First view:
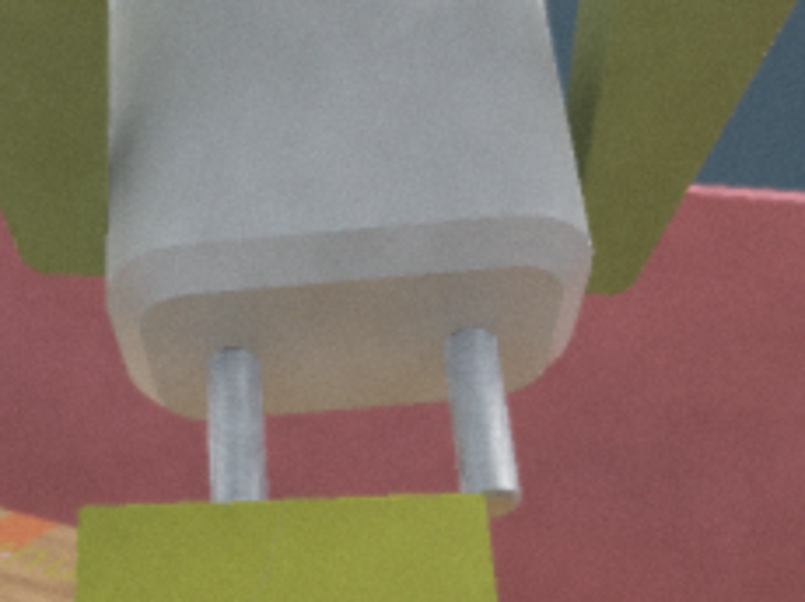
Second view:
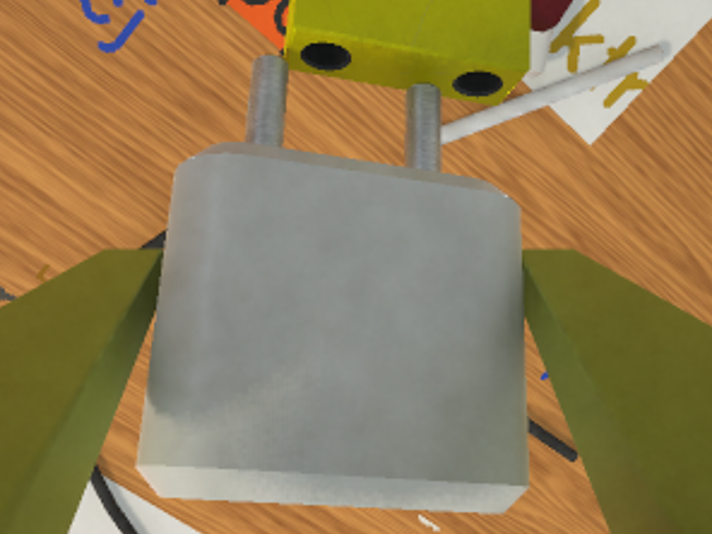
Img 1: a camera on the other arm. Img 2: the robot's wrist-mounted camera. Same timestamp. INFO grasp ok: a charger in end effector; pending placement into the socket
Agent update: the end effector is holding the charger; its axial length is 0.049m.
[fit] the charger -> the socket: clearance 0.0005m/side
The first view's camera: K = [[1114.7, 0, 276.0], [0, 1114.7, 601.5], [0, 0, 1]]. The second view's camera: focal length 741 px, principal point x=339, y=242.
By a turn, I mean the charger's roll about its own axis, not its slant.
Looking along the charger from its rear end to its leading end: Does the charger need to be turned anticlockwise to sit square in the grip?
yes
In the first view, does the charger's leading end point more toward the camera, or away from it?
toward
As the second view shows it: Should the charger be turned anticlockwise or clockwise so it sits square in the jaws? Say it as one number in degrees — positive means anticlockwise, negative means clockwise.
14
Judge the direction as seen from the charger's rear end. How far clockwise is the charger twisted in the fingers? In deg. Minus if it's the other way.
14
